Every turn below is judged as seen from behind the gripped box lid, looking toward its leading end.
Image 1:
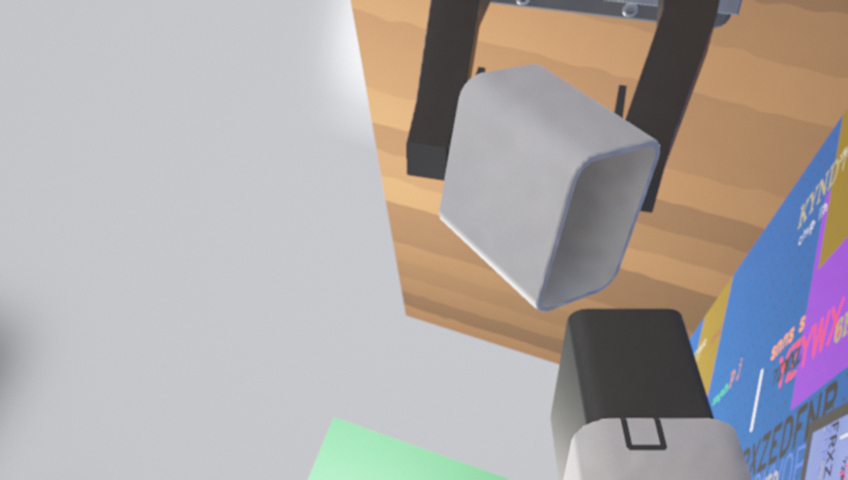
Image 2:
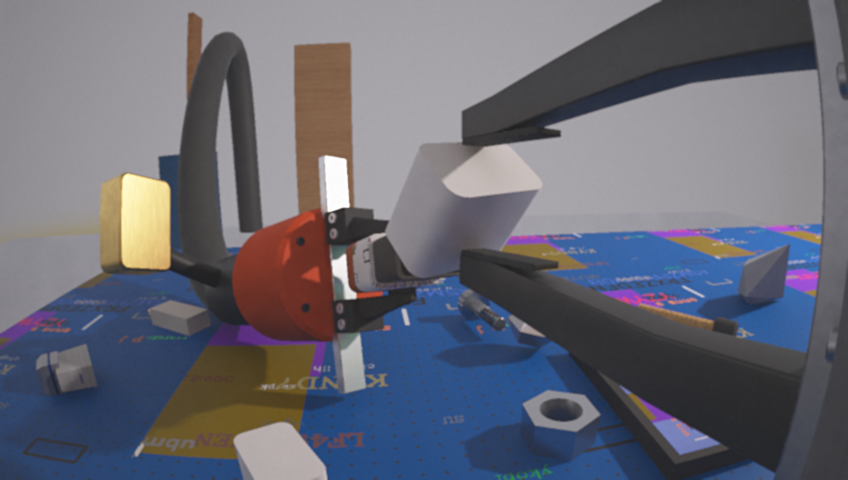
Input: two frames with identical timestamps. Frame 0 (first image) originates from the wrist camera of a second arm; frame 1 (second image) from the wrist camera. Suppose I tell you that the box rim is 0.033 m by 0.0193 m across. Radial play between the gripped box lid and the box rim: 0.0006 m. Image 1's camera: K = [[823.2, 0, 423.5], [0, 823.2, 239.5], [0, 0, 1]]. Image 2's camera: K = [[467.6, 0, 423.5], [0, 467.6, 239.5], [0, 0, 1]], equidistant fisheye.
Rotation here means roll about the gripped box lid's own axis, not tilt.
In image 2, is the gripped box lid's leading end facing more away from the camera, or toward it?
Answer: Away
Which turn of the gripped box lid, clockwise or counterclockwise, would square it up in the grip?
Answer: Clockwise
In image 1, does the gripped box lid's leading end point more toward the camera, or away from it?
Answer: Toward
